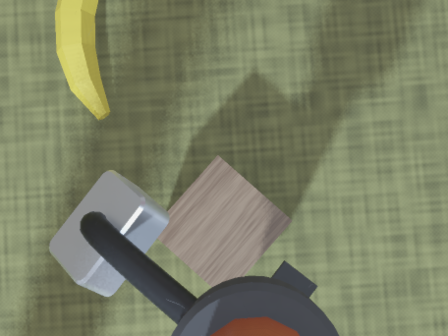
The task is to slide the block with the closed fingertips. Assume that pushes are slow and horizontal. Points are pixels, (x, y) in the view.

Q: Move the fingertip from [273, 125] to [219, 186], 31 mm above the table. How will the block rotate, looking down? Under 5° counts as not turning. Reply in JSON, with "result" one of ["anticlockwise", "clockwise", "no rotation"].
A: {"result": "anticlockwise"}
